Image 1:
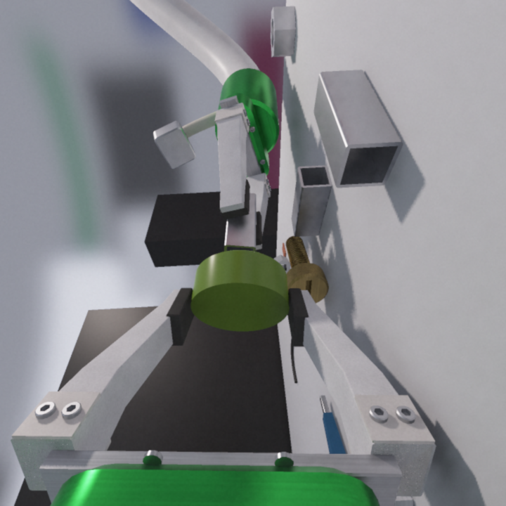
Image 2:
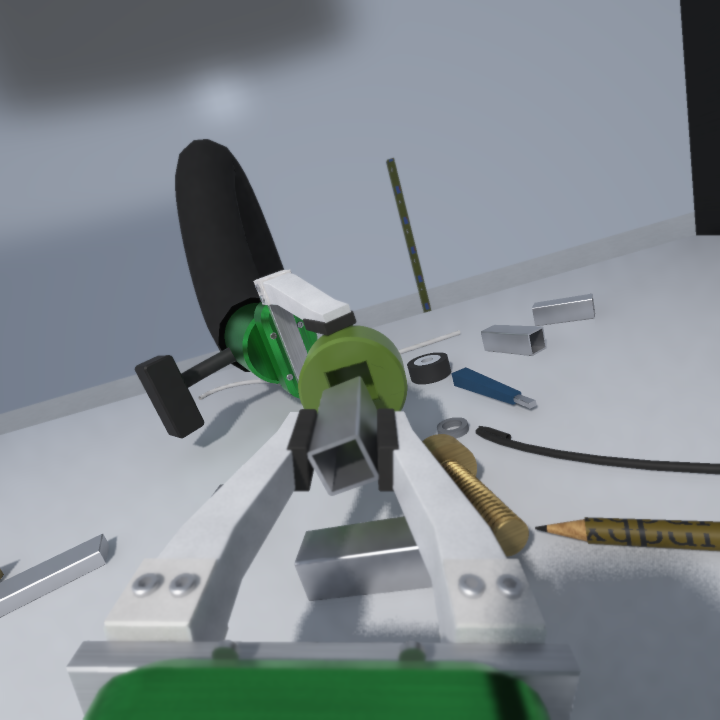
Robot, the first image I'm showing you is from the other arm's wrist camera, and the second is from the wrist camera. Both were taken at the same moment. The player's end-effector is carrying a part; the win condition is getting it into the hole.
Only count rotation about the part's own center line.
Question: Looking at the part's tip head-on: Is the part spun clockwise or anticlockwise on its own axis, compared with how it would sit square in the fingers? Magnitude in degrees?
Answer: 23° clockwise

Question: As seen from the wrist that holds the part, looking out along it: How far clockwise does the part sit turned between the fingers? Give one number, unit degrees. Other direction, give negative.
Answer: -23

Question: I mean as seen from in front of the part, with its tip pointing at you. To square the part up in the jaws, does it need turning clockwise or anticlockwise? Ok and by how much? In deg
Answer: 23° anticlockwise

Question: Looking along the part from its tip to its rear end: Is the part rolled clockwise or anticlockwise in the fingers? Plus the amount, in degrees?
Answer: 23° clockwise
